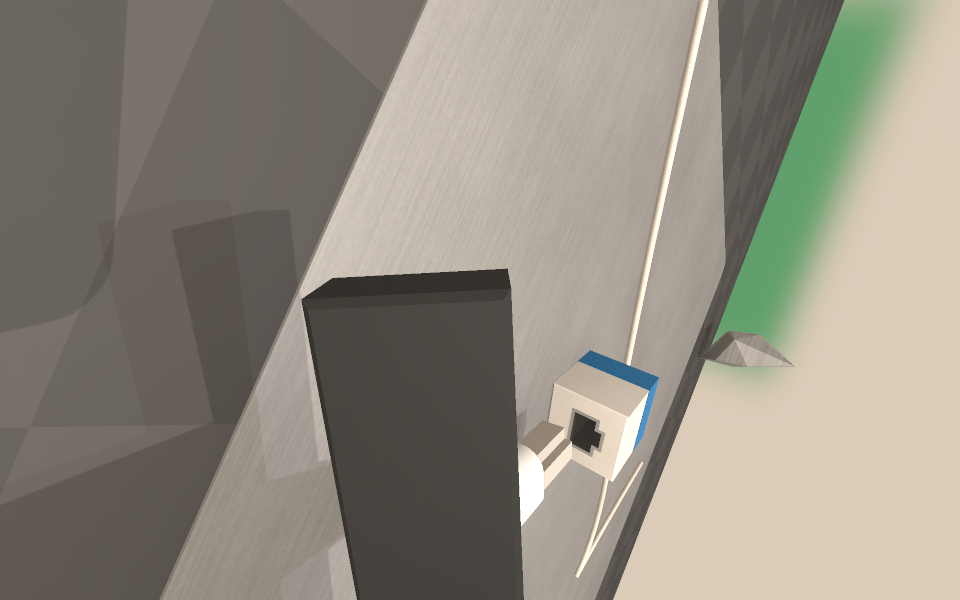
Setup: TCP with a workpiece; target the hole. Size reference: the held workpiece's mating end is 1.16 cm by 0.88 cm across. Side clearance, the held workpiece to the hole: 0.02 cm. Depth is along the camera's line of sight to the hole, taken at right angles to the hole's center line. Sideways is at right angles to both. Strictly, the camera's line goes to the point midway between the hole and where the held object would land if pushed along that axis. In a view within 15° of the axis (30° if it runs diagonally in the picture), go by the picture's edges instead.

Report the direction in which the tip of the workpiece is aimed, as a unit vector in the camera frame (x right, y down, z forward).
[0.61, -0.26, 0.74]
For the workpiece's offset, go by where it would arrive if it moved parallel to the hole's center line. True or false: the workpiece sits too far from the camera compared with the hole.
False
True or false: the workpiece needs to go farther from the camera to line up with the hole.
True
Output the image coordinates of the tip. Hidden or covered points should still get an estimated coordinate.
[554, 442]
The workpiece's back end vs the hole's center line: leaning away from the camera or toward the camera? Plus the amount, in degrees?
2 degrees toward
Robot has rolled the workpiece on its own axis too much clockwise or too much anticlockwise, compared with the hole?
anticlockwise
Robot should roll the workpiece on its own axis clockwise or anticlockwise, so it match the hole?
clockwise
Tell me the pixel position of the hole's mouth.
[582, 432]
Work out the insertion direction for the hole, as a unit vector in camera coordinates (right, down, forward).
[0.62, -0.29, 0.73]
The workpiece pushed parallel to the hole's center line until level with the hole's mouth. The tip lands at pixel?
[581, 412]
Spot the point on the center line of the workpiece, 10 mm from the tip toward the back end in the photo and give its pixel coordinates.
[534, 461]
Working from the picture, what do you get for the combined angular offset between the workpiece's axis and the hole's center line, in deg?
2
